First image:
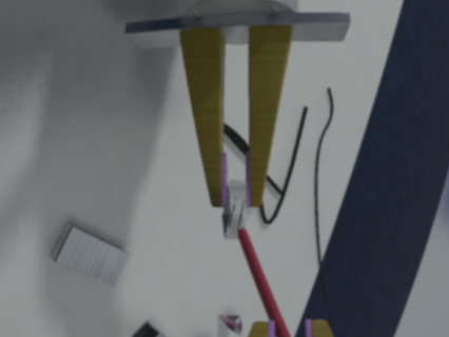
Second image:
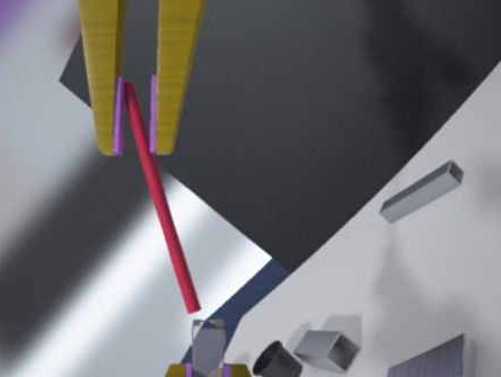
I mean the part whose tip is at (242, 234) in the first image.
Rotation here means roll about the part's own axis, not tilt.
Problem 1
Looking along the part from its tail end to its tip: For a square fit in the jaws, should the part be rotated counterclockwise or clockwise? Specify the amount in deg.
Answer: counterclockwise, 1°

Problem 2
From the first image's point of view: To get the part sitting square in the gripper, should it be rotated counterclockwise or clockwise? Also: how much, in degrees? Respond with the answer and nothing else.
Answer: counterclockwise, 1°

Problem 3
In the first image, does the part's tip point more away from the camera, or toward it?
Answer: away

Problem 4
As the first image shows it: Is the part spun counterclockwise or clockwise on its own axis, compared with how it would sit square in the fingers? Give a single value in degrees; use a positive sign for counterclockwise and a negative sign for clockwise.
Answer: -1
